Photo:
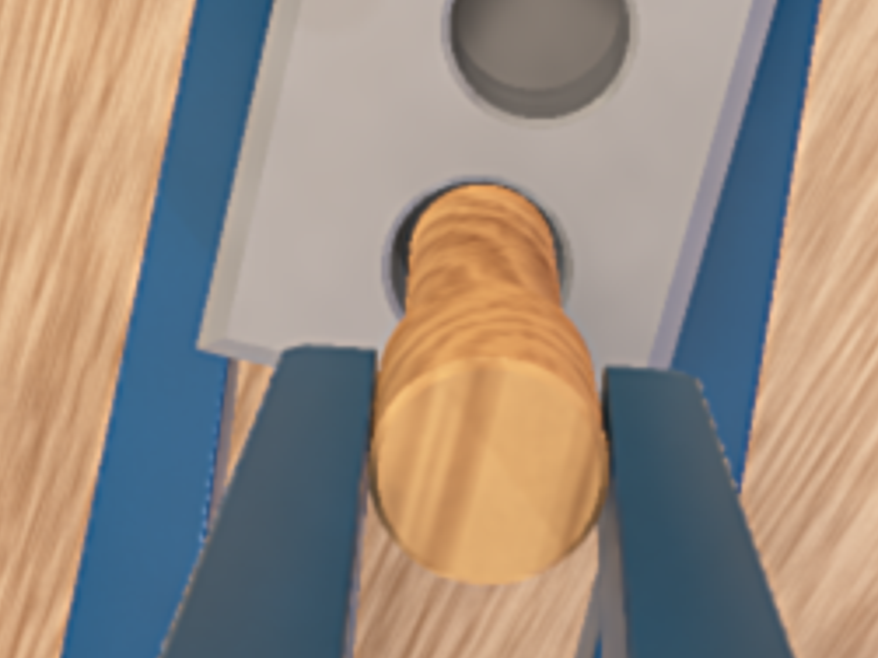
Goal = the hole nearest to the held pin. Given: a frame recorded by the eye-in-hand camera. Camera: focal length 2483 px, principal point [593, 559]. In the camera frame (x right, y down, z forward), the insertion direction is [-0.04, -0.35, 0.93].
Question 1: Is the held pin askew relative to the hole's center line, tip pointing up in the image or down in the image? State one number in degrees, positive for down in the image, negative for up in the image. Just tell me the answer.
0
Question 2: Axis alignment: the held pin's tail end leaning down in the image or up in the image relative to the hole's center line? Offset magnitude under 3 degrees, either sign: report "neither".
neither
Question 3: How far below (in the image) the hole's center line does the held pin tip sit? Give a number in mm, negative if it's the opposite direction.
-3
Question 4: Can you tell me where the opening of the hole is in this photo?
[477, 269]
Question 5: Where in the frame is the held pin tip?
[482, 252]
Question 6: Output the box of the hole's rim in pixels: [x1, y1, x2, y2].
[389, 183, 564, 353]
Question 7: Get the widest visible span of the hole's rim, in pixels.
176 px
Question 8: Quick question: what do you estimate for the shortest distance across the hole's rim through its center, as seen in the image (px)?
171 px
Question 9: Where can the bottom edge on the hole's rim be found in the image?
[478, 354]
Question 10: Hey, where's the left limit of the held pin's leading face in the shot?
[426, 252]
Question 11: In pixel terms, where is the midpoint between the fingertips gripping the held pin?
[488, 397]
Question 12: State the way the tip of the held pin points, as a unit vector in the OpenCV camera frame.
[-0.05, -0.35, 0.93]
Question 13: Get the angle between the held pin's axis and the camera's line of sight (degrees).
14 degrees
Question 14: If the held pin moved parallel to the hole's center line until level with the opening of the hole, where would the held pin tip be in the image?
[482, 222]
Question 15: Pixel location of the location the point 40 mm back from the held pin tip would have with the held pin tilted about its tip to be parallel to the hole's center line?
[483, 435]
